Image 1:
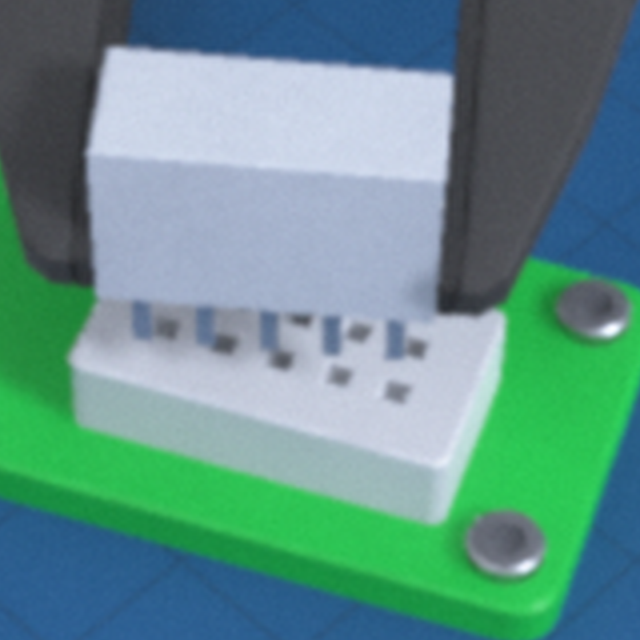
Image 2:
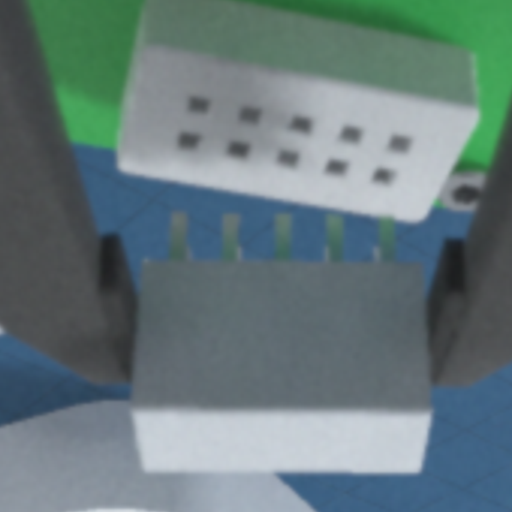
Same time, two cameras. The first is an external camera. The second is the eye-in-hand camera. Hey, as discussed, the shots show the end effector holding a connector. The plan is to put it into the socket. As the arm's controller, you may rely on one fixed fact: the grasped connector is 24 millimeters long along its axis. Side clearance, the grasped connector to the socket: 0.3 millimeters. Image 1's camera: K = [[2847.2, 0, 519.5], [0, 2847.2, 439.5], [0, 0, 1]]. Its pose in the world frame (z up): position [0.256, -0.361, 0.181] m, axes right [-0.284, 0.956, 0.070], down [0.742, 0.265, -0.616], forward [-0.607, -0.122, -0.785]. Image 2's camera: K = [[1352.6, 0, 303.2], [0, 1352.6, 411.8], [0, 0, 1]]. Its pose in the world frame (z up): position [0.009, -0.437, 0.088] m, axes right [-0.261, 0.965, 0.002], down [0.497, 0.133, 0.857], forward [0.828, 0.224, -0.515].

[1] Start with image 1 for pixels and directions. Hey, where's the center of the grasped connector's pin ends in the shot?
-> (272, 319)

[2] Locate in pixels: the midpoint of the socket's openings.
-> (290, 335)

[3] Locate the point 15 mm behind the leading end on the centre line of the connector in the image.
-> (273, 193)

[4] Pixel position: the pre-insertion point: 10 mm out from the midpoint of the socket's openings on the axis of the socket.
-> (291, 257)

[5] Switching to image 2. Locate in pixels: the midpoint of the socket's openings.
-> (294, 143)

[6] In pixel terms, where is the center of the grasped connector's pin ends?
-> (282, 235)

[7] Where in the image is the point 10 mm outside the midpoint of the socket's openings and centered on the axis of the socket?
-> (293, 221)

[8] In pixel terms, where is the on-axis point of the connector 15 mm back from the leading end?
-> (281, 360)

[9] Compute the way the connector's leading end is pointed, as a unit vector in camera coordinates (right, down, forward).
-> [0.00, -0.86, 0.51]

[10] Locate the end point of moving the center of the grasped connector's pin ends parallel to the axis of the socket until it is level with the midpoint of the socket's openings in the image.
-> (283, 175)

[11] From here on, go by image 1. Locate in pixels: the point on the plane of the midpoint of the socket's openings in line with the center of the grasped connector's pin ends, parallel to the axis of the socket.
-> (272, 379)

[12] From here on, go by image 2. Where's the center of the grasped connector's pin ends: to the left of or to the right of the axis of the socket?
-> left

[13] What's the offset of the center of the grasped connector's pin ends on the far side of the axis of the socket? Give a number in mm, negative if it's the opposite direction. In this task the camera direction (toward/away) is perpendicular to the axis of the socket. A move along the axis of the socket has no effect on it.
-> 4.9

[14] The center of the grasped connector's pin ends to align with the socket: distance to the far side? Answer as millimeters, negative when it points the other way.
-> -4.9

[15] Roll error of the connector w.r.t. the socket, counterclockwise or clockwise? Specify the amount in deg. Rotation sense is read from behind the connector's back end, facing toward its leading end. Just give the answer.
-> 14° counterclockwise
